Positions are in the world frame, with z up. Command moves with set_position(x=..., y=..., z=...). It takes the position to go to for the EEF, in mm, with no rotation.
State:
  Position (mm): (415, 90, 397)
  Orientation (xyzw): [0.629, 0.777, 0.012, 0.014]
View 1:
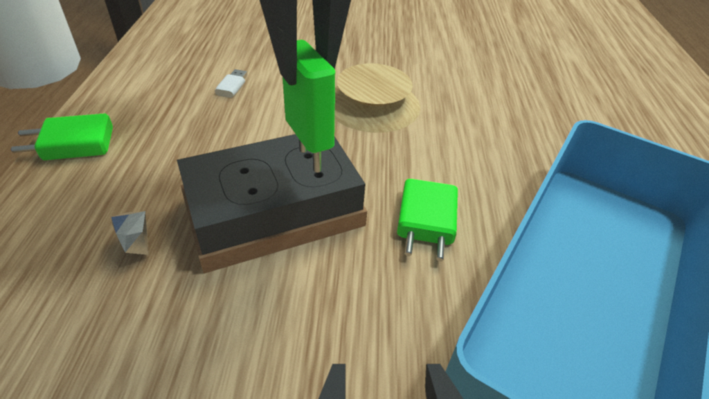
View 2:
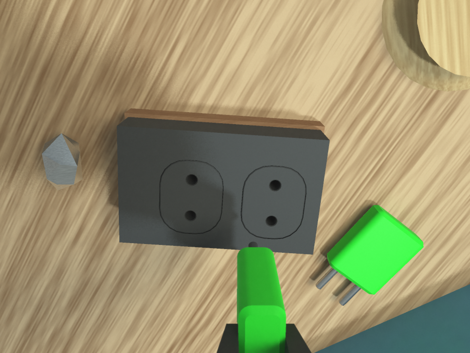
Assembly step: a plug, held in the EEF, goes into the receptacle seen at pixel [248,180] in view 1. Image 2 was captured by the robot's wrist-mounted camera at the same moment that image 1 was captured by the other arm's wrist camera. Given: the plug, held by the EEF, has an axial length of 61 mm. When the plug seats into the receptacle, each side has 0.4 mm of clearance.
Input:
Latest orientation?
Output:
[0.629, 0.777, 0.012, 0.014]
